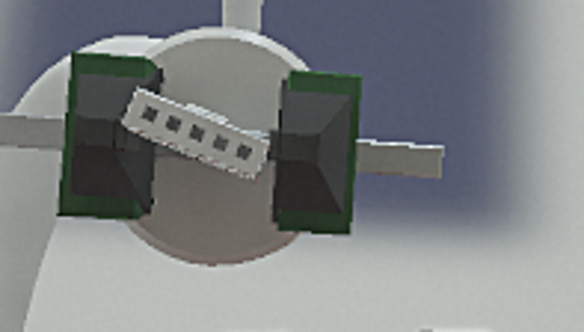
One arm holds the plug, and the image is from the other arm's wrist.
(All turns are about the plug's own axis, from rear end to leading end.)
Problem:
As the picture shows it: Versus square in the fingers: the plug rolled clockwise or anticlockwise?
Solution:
clockwise

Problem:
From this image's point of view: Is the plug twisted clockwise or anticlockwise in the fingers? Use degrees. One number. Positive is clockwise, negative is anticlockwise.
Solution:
+18

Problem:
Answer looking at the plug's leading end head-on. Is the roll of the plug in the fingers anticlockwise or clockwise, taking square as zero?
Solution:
clockwise
